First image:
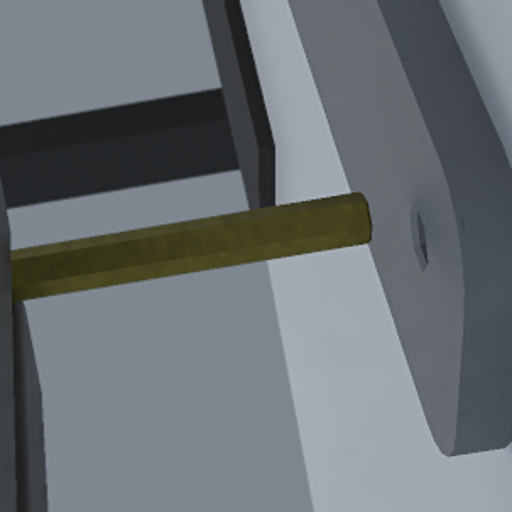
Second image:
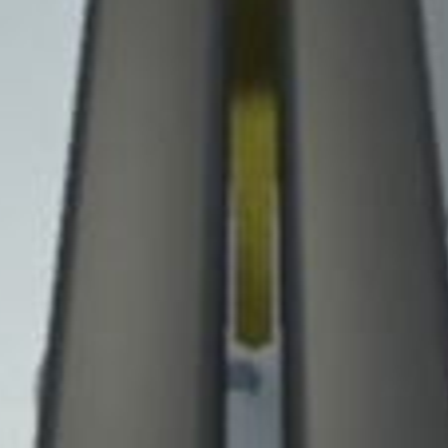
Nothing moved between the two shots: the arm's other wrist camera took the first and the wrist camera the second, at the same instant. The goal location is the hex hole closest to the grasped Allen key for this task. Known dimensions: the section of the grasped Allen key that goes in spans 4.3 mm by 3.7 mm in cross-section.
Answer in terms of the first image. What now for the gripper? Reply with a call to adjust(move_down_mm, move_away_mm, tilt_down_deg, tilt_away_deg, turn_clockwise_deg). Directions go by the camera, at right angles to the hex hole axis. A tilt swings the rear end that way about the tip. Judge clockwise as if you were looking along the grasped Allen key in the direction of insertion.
adjust(2.3, -1.1, 0, 0, 22)
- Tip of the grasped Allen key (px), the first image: (367, 217)
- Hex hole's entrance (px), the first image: (418, 237)
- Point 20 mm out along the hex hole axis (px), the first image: (169, 279)
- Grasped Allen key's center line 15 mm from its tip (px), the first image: (182, 247)
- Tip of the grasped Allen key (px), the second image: (253, 334)
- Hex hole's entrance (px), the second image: (236, 377)
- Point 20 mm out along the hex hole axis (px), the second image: (235, 224)
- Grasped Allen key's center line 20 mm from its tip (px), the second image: (253, 179)
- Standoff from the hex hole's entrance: 4 mm
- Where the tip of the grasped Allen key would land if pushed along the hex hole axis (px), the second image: (253, 359)
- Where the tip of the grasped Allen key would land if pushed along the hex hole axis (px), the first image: (411, 209)
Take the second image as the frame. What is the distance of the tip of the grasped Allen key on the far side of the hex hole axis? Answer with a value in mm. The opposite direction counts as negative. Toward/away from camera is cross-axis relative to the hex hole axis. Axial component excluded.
2
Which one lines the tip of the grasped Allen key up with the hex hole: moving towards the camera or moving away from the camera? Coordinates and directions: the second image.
Towards
